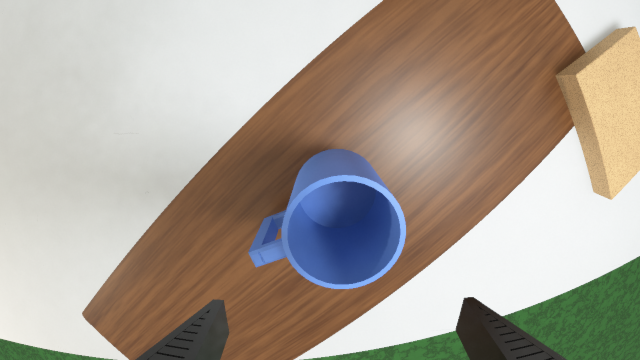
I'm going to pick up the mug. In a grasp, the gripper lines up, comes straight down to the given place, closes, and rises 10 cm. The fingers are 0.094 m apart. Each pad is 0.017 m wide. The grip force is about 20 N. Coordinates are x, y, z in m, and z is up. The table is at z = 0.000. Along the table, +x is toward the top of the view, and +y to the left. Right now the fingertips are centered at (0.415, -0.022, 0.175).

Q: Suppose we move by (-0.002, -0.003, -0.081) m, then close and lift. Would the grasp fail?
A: No.

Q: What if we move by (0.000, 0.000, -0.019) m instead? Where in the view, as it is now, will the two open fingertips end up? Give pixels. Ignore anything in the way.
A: (237, 291) and (445, 290)

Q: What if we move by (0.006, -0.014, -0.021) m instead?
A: (267, 278) and (472, 274)
